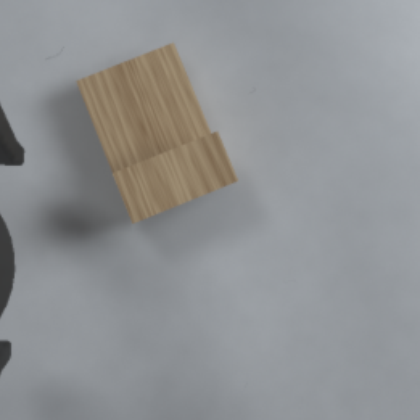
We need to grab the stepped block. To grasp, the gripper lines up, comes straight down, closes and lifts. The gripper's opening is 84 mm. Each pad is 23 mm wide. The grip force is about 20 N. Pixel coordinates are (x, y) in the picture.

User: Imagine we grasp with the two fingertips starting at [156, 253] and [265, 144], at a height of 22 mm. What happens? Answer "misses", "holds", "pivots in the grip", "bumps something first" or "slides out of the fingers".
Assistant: slides out of the fingers
